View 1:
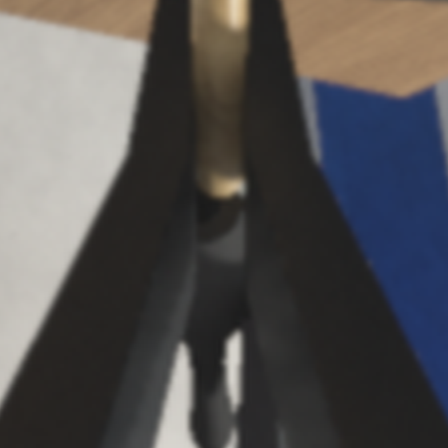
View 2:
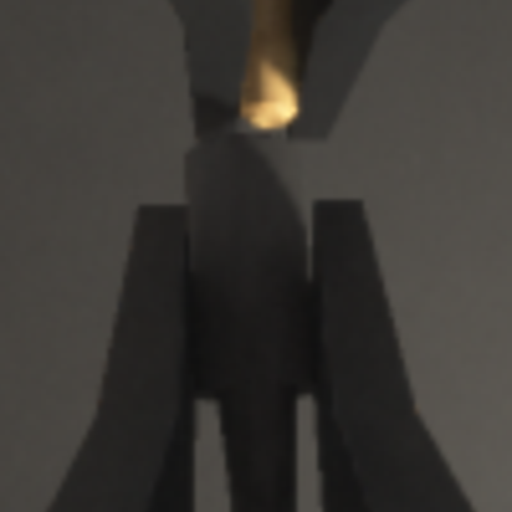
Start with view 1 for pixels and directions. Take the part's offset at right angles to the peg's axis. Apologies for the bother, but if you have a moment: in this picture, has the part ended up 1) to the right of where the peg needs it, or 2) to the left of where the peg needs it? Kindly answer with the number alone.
2

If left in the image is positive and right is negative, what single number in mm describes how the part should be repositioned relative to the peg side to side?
-3 mm

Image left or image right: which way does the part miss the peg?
Image left

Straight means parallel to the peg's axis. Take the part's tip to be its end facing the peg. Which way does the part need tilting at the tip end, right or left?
Right

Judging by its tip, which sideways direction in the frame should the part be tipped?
Right

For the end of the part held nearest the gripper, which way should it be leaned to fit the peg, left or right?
left

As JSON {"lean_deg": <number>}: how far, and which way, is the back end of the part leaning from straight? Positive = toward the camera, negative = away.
{"lean_deg": 4}
